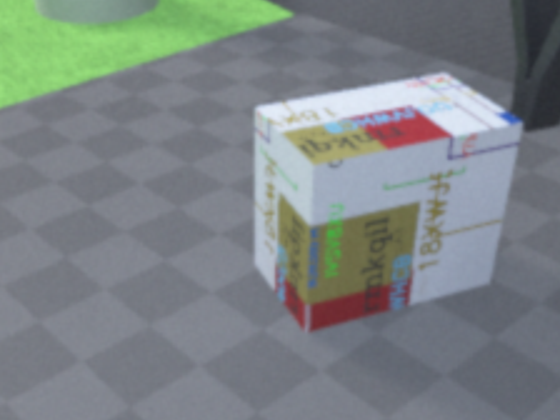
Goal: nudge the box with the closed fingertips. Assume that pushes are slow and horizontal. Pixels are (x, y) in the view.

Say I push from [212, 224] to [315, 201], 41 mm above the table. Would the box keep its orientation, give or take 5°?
Yes.
